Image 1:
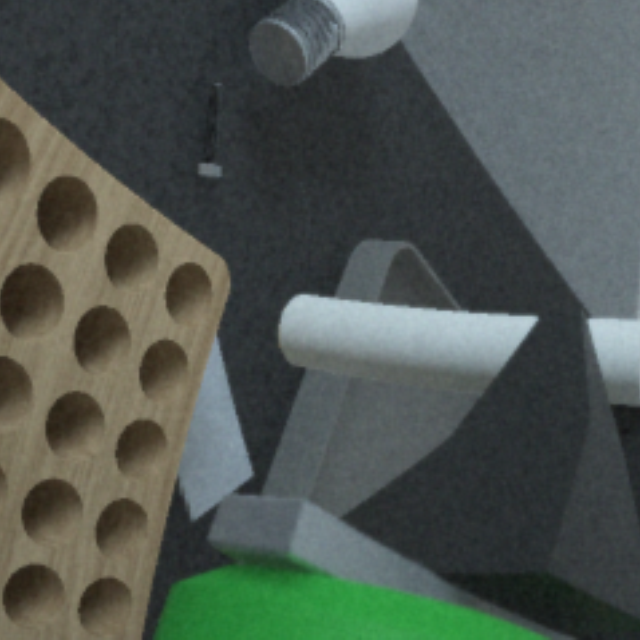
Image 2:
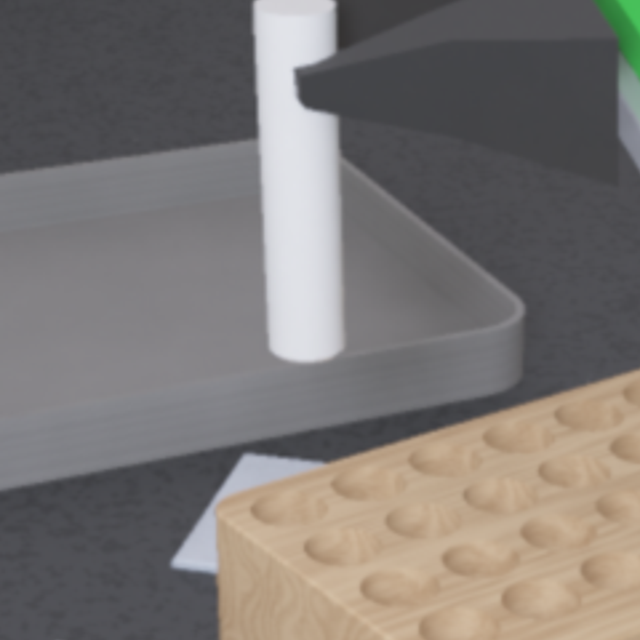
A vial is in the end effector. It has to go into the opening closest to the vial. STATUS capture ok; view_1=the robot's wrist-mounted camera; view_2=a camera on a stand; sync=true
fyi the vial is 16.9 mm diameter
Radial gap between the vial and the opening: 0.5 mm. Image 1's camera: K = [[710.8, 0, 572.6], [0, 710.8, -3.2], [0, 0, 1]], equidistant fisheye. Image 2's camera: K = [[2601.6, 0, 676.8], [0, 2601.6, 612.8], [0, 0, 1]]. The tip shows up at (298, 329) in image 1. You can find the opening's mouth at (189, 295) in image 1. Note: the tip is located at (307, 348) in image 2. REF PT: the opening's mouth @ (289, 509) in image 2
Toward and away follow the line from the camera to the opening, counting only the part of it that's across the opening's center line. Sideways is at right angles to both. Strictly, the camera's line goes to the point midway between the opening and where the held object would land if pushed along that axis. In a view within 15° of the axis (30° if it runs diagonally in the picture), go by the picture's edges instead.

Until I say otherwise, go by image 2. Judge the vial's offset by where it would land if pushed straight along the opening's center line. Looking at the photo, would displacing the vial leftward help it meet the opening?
Yes
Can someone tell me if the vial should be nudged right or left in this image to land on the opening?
It should be nudged left.
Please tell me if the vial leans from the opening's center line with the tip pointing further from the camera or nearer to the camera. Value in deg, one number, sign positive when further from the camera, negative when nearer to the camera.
-1
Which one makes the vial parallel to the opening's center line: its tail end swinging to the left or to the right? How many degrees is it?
1° right
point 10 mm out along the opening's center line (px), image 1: (215, 300)
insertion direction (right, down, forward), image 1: [-0.96, 0.09, 0.26]
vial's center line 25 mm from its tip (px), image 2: (303, 244)
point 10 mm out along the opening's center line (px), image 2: (288, 470)
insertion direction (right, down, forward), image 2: [-0.05, 0.86, 0.50]
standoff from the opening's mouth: 41 mm
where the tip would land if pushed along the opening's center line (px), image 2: (310, 509)
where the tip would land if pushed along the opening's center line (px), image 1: (178, 304)
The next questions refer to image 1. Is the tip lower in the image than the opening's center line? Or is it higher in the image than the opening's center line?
lower
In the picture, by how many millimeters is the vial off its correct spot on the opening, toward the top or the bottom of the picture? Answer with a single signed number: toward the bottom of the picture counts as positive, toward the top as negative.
+3 mm
